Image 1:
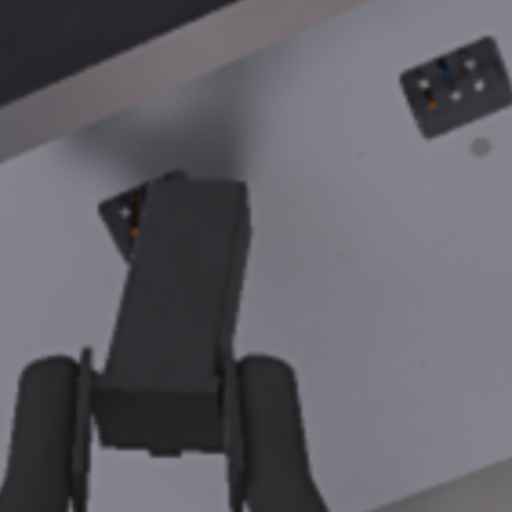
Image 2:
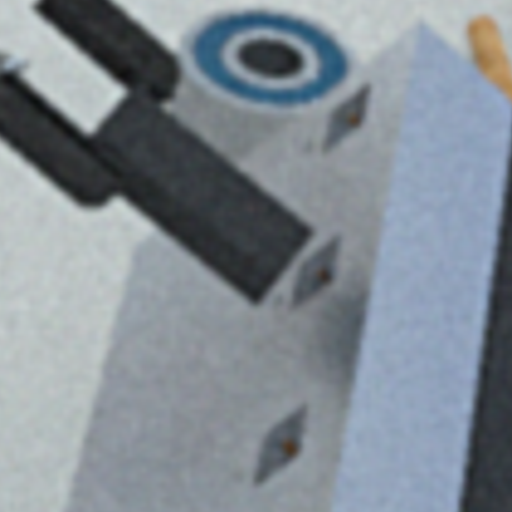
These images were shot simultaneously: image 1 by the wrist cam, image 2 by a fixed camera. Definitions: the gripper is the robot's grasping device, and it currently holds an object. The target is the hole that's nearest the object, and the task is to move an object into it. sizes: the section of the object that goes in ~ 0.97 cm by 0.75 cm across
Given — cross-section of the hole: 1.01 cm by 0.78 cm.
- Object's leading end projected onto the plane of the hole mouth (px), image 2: (316, 295)
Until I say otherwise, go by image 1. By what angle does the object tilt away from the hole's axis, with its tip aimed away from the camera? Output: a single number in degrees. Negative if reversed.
-18
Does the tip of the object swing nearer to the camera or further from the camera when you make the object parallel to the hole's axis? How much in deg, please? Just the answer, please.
18° further
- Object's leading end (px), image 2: (286, 269)
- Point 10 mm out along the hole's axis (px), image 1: (155, 260)
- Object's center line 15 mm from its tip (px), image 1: (179, 314)
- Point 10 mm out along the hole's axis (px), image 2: (256, 221)
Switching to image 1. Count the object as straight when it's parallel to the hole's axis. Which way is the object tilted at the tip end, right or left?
Right
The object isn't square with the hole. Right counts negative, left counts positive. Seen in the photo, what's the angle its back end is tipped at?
10°
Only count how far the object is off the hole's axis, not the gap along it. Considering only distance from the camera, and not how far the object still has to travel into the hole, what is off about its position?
It is too close to the camera
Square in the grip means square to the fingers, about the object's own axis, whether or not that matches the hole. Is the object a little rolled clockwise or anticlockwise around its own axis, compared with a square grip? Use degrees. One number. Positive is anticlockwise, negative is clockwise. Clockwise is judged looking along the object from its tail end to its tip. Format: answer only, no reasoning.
6
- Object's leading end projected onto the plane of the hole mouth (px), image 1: (200, 187)
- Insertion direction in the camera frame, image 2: [0.72, 0.62, 0.31]
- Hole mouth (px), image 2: (315, 272)
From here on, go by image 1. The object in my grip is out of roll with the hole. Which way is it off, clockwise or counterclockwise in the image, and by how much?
Clockwise, by 20°.
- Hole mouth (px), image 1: (155, 217)
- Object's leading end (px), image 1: (201, 207)
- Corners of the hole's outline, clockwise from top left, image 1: (94, 204), (184, 165), (215, 230), (127, 267)
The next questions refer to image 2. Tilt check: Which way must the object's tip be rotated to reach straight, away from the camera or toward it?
The tip must be rotated 20° away from the camera.
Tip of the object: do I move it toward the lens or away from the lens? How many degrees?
Away from the lens, 20°
